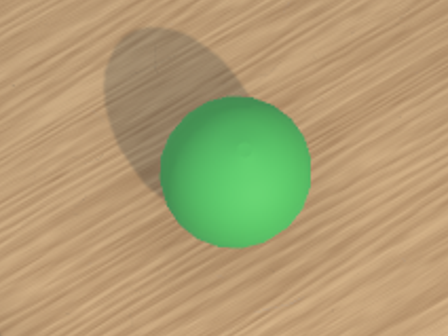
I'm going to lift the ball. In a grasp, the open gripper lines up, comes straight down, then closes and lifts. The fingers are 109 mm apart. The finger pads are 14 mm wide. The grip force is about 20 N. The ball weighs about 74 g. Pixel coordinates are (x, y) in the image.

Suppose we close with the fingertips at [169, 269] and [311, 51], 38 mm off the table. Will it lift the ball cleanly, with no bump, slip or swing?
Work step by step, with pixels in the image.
Way in: clear.
The fingers overlap it by 24 mm from their tips.
Width at the pads: 59 mm
Once gripped, the pads press on it about 10° from head-on.
Weight: about 74 g
Center of mass: [234, 172], 0 mm horizontally from the middle of where it's gripped
The pads can hold that.
Answer: Yes
